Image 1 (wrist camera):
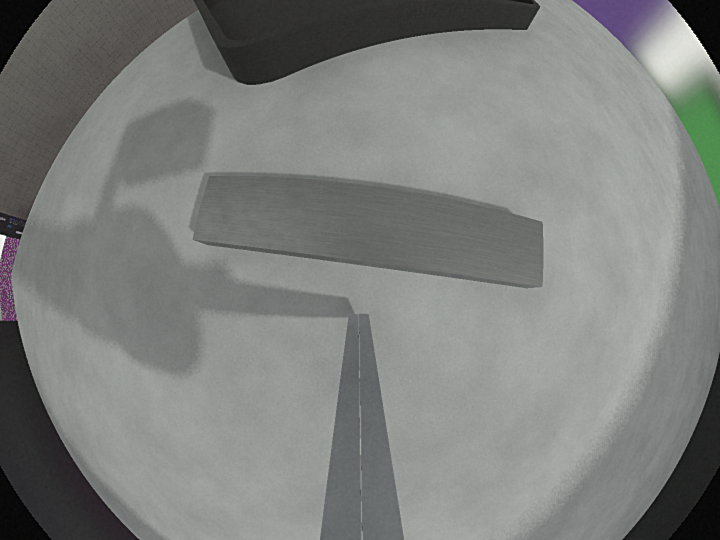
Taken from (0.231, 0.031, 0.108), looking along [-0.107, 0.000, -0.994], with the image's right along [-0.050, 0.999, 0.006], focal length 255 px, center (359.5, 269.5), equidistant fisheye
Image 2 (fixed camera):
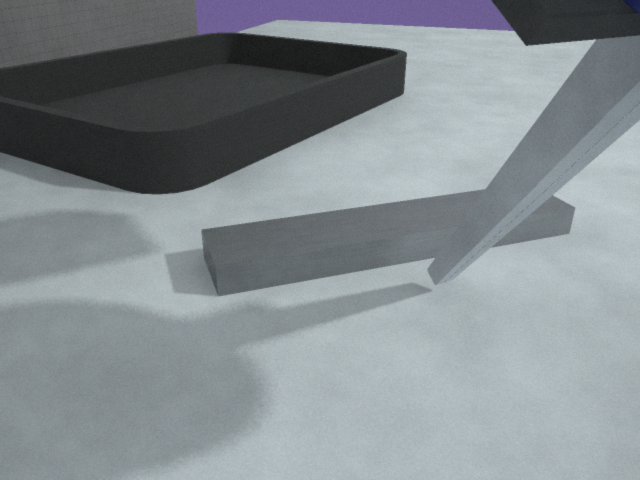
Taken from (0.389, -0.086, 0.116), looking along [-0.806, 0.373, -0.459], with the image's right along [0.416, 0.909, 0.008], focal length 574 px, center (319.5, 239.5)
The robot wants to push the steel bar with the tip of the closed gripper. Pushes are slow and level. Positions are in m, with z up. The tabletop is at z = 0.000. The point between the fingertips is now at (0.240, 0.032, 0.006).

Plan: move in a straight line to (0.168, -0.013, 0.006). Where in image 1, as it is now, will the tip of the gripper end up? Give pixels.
(273, 156)

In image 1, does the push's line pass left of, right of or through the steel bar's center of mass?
Left of it

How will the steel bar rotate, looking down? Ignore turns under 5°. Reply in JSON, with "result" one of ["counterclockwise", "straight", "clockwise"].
{"result": "clockwise"}

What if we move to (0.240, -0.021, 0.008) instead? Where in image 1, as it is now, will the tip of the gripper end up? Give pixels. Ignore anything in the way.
(234, 309)

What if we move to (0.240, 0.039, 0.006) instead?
(378, 319)

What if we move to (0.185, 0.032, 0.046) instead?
(368, 135)
